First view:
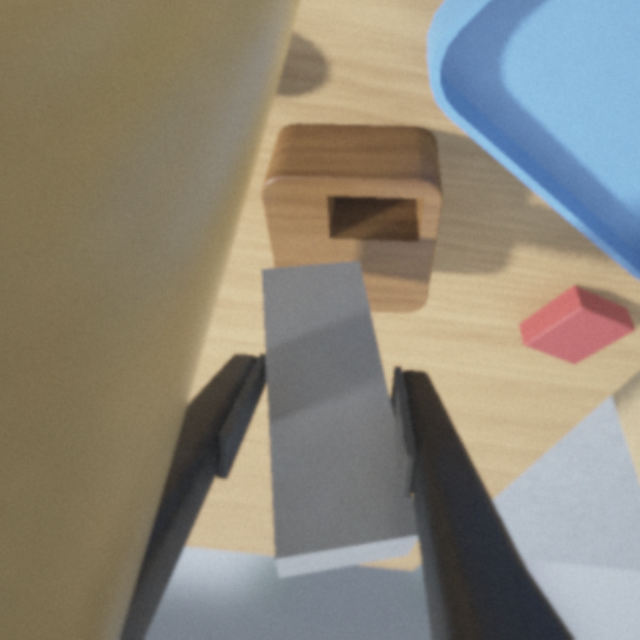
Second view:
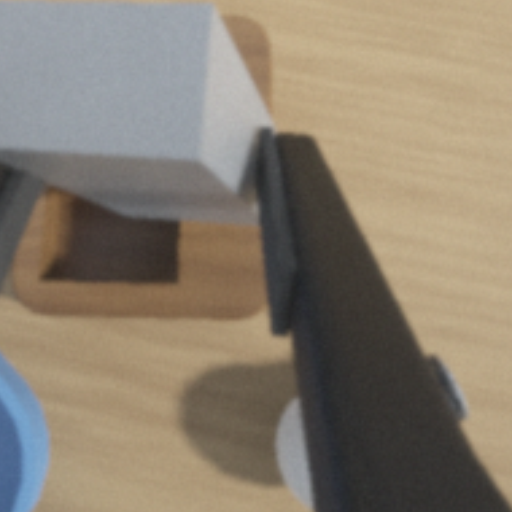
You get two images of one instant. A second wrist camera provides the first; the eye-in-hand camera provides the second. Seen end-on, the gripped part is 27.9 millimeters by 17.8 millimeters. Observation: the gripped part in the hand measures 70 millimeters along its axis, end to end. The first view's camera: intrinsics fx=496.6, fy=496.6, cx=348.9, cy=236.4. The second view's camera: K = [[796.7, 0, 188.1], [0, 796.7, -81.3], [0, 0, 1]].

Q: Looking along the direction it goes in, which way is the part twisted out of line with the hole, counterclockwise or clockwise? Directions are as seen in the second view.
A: It's twisted 4° clockwise out of line.

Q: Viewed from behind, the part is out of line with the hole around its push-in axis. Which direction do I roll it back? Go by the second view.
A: Counterclockwise

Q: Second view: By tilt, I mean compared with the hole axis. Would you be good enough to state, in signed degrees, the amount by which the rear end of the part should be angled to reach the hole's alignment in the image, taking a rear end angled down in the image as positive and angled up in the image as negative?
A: +2°

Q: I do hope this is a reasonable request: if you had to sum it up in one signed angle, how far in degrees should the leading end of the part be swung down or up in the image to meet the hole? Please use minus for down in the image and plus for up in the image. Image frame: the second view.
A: +2°

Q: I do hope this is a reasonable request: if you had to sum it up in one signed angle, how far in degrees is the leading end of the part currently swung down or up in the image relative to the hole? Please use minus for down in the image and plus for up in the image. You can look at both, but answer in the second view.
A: -2°

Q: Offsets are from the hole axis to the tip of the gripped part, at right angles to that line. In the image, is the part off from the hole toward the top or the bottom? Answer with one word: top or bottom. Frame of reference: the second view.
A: top

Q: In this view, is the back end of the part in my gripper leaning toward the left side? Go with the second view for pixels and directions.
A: Yes

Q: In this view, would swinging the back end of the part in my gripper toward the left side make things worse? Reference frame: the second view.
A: Yes

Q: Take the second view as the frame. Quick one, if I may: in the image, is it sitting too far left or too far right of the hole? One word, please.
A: right

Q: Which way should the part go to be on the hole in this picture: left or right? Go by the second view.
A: left
